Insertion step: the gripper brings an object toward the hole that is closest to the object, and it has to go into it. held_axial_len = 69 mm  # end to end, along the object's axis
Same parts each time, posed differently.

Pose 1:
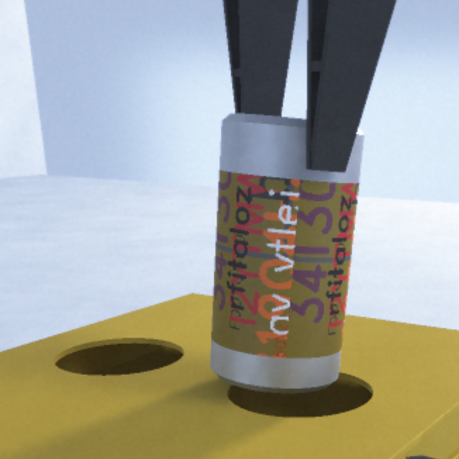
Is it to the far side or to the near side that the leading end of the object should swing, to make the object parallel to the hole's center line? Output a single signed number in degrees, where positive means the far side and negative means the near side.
+2.7
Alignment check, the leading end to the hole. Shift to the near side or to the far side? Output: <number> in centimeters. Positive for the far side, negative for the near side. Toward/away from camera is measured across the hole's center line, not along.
-0.5
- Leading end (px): [274, 376]
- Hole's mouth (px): [300, 391]
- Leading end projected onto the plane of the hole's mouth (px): [274, 385]

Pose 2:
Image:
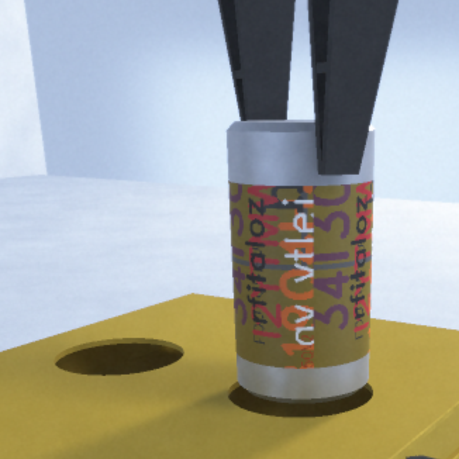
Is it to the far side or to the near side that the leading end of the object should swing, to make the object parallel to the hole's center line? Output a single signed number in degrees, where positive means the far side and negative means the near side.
+0.2
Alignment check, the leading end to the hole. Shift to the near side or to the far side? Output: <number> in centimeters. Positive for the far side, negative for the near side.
0.0
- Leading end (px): [303, 383]
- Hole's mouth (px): [300, 391]
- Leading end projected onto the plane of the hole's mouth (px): [303, 391]

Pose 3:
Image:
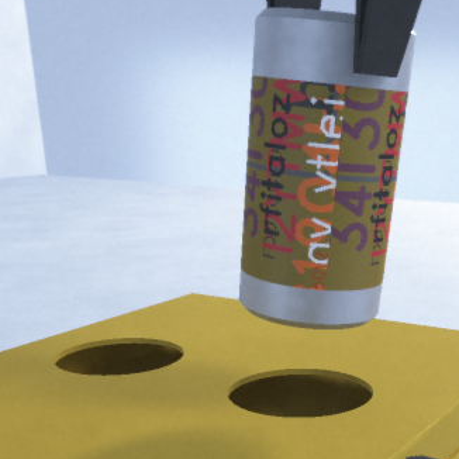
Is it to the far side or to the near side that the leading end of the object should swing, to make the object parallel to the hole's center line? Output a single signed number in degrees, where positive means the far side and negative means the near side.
-1.3
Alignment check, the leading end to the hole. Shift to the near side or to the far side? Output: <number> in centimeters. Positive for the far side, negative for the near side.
+0.6
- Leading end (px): [308, 311]
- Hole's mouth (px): [300, 391]
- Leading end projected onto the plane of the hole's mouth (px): [308, 398]

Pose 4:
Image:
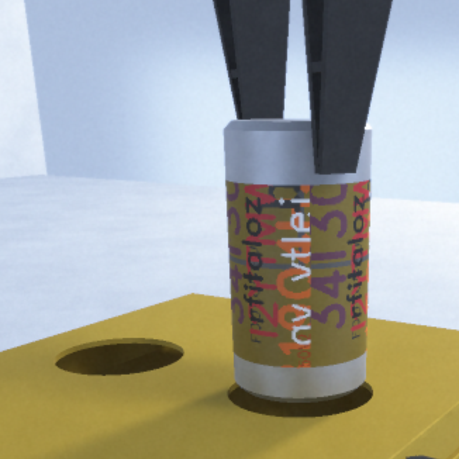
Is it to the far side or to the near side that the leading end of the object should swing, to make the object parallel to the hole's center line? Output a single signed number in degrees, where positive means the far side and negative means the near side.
0.0
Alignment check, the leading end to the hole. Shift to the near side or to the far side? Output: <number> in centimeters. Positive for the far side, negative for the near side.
0.0
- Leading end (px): [300, 382]
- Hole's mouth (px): [300, 391]
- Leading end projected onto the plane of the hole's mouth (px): [300, 391]

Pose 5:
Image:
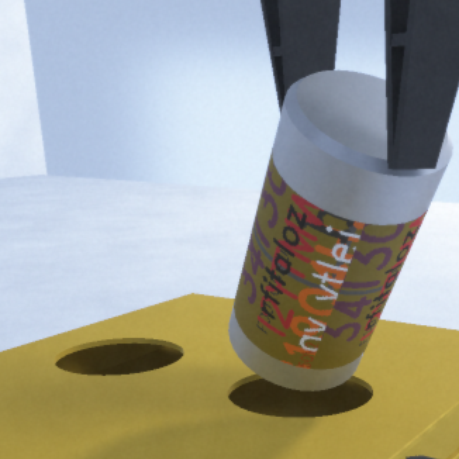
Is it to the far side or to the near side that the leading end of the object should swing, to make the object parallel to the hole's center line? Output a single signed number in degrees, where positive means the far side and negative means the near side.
-28.2
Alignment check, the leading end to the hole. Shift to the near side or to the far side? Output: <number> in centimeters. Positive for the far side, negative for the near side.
+0.3
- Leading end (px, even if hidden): [293, 344]
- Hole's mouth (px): [300, 391]
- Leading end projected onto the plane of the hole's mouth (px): [294, 394]

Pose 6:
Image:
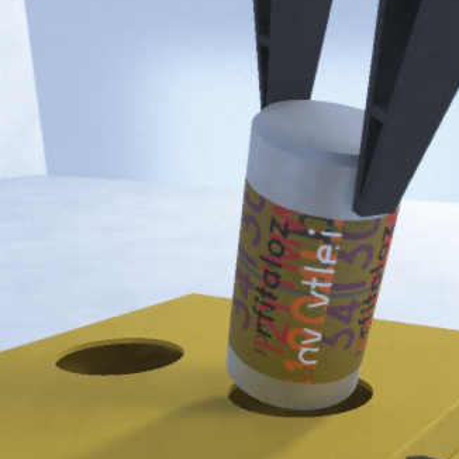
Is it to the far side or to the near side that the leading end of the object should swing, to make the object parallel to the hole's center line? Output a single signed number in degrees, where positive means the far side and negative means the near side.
-16.9
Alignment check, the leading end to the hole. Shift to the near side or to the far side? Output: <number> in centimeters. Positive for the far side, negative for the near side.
+0.1
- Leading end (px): [291, 373]
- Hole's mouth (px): [300, 391]
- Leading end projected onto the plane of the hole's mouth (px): [291, 392]

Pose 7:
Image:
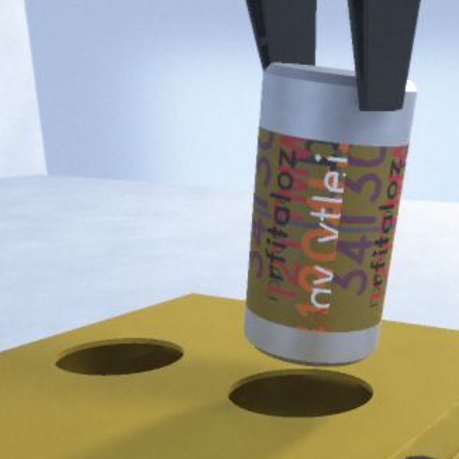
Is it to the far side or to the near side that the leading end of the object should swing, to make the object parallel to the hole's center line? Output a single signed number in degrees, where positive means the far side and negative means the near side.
-4.3
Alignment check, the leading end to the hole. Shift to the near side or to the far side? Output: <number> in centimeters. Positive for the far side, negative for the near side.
0.0
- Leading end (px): [309, 343]
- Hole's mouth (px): [300, 391]
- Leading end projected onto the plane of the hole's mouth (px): [310, 390]

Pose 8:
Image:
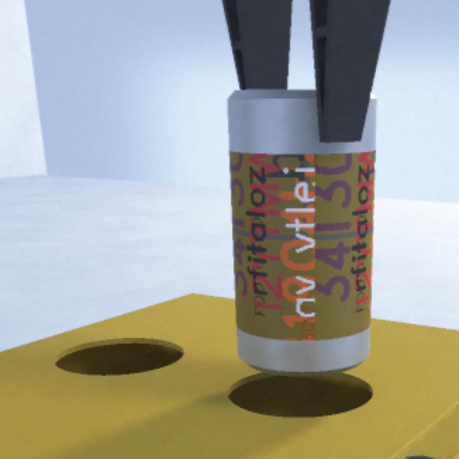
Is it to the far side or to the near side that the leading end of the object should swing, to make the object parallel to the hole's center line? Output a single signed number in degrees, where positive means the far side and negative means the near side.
-0.1
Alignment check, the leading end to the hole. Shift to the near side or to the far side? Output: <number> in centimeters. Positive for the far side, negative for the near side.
-0.1
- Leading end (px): [303, 358]
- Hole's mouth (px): [300, 391]
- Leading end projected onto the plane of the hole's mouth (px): [304, 389]
